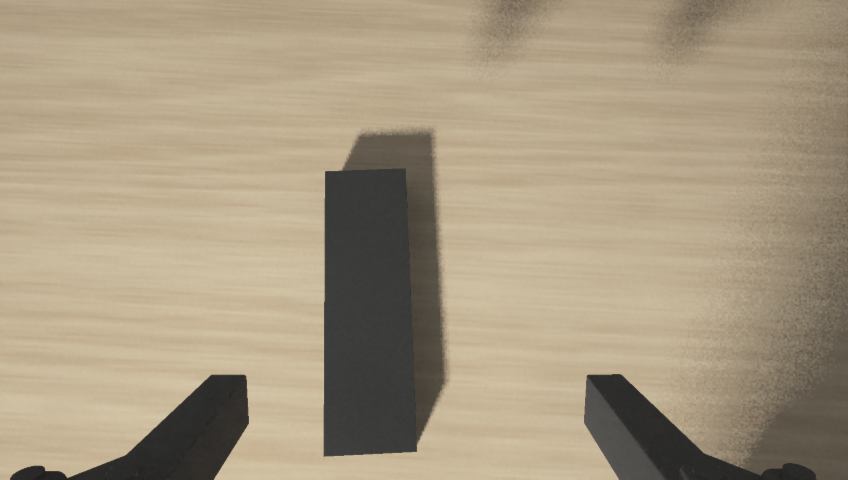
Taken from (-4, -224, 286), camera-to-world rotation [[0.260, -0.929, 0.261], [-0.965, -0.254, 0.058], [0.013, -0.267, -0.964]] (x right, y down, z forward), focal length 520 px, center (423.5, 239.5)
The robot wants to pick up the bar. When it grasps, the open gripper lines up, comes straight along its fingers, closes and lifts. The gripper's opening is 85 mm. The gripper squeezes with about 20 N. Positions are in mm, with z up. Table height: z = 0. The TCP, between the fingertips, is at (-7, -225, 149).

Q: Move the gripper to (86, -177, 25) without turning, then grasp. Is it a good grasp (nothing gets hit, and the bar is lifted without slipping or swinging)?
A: Yes.
